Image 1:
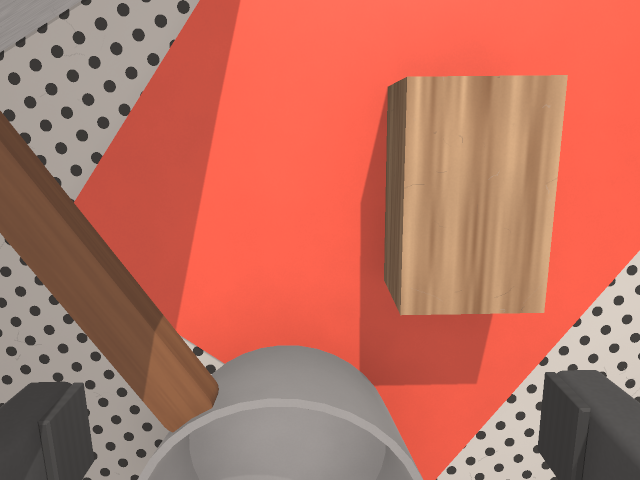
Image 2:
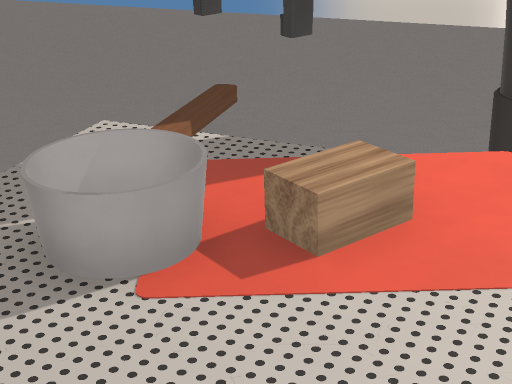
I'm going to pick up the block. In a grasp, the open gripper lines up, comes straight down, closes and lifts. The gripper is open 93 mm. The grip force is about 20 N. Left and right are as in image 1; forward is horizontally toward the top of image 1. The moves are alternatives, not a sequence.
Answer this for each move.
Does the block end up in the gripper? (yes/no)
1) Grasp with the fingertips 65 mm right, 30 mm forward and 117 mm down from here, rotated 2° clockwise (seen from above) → yes
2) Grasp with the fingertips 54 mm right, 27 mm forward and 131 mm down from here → yes
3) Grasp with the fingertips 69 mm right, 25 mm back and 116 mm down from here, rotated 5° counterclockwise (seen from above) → no
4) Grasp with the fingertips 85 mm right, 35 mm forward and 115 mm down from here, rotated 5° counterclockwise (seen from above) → no
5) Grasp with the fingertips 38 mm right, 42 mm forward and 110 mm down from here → no
